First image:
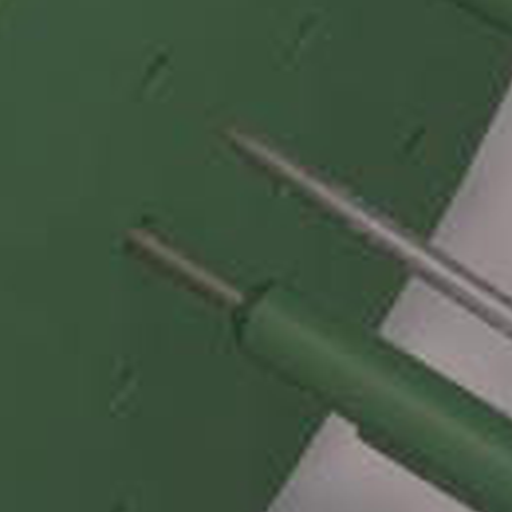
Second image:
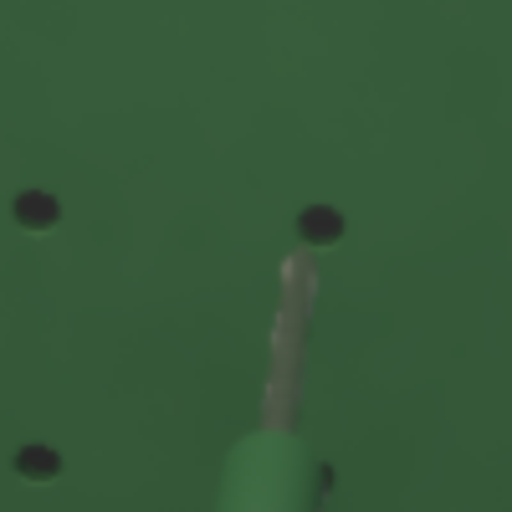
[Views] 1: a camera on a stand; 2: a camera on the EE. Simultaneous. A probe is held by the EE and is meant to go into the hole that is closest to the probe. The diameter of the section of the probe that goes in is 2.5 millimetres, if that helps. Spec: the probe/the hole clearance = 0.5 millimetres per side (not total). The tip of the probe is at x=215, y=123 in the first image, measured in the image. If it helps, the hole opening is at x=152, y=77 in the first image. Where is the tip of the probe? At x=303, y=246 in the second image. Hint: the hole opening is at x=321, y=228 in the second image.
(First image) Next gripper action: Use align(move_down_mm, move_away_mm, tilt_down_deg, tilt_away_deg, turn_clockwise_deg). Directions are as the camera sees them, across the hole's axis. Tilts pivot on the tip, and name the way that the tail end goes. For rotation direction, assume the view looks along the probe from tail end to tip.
align(-0.5, 1.5, -2, -3, 0)
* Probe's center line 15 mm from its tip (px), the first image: x=381, y=232
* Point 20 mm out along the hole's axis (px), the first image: x=374, y=212
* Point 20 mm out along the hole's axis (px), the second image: x=309, y=330
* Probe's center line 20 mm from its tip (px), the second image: x=287, y=366
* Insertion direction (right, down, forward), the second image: [-0.01, -0.43, 0.90]
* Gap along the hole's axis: 6.5 mm
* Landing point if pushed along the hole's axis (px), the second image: x=307, y=215
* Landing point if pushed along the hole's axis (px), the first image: x=145, y=80
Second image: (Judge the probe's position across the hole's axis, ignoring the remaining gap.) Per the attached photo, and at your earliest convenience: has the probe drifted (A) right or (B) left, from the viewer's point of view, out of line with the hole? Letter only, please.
B
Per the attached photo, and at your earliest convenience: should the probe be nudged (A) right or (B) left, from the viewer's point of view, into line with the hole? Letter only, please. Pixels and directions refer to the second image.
A
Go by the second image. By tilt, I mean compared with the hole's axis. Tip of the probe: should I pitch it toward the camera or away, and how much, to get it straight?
Away, 3.1°
